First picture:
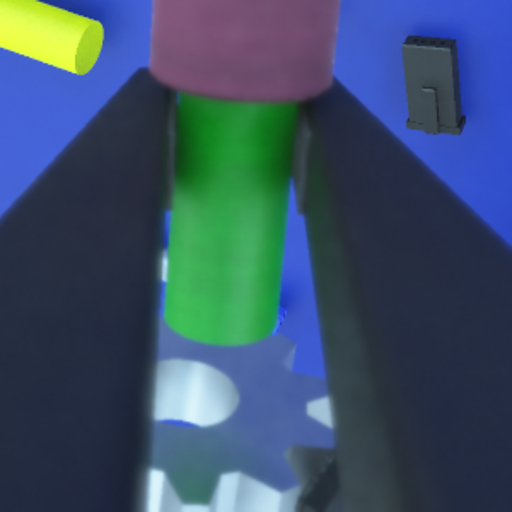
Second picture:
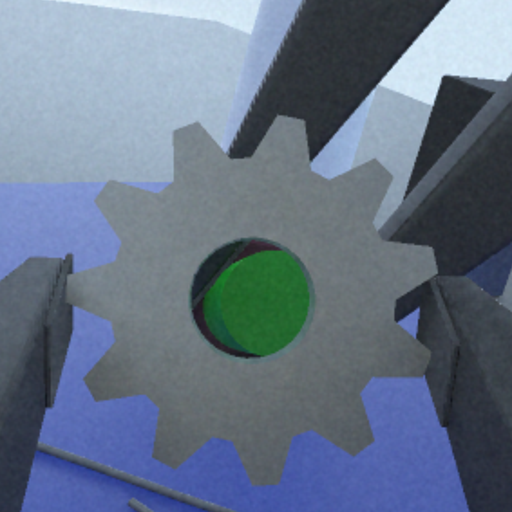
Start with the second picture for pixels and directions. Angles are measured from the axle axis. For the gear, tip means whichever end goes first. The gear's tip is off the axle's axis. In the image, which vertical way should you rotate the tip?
Down
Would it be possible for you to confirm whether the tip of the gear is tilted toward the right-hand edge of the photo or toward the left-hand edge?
It is tilted toward the right-hand edge.
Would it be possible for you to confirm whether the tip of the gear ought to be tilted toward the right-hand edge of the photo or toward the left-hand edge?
It ought to be tilted toward the left-hand edge.
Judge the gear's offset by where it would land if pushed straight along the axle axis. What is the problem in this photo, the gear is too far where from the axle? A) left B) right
A
